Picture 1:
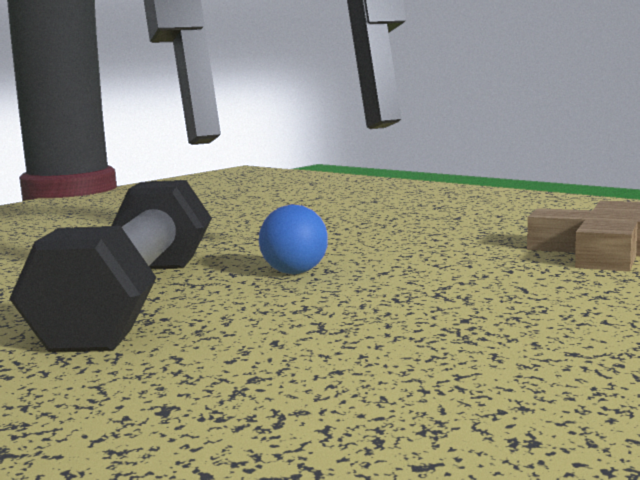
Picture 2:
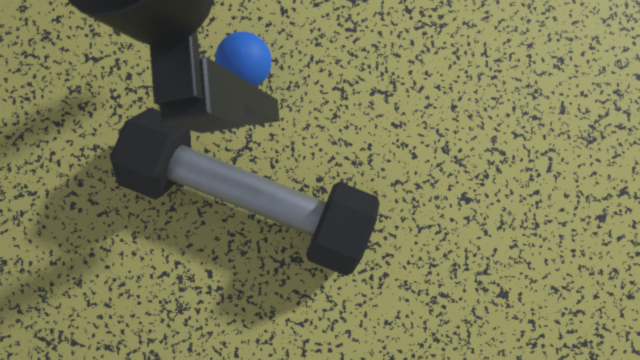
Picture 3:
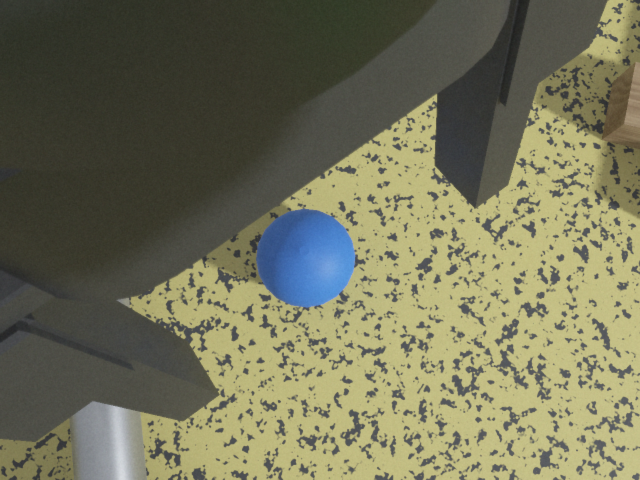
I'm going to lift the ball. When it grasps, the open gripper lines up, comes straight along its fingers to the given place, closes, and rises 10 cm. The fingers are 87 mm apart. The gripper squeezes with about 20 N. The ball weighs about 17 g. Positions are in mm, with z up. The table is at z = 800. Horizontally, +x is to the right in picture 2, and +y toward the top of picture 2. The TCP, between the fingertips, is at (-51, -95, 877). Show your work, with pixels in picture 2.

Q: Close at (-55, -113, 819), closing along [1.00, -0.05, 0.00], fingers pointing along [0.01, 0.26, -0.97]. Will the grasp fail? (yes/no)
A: Open fingertips: (196, 81) and (326, 87)
Their height above the table: 19 mm
Way in: clear.
The fingers overlap it by 13 mm from their tips.
They meet a corner or a slope.
That's too steep for friction to hold.
Answer: yes
